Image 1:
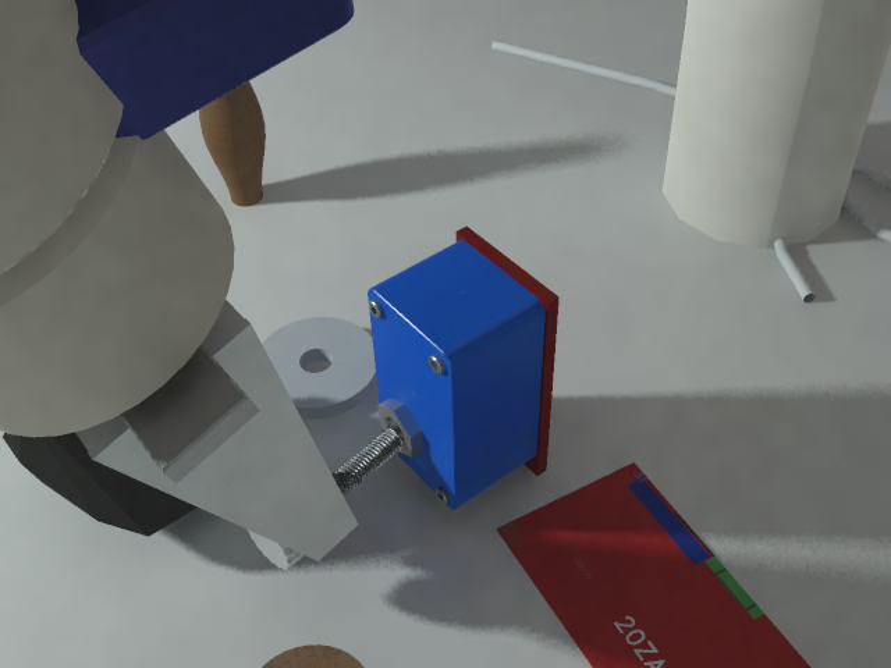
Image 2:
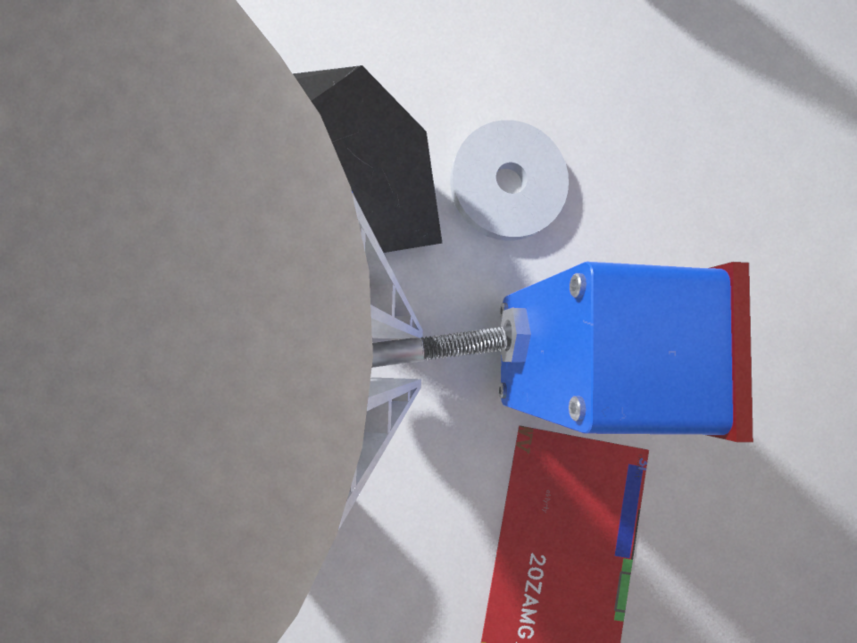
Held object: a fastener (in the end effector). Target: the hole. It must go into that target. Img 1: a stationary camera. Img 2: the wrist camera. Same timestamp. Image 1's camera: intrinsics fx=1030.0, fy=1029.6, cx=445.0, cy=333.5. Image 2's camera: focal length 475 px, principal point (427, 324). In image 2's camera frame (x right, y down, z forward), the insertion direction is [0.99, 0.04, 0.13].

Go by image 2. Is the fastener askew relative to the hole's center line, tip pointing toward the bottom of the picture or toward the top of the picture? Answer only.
Up
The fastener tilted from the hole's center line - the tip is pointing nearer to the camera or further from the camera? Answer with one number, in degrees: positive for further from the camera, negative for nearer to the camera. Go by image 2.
1
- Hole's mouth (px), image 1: (394, 431)
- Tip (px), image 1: (395, 438)
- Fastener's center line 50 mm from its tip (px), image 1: (273, 538)
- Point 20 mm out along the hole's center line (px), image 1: (342, 463)
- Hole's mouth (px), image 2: (507, 335)
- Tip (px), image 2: (503, 338)
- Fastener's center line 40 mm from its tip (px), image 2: (381, 354)
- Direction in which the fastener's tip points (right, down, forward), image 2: [0.98, -0.12, 0.14]
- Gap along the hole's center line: 0.7 mm
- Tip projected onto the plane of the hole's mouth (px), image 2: (505, 338)
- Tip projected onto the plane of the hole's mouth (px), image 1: (397, 437)
